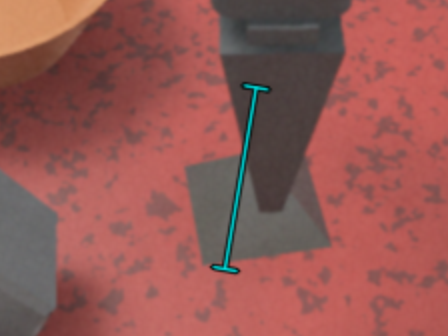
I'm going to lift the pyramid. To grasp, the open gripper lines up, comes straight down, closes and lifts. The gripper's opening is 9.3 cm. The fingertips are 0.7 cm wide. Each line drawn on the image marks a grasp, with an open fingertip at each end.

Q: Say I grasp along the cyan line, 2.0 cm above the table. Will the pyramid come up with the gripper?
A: No.
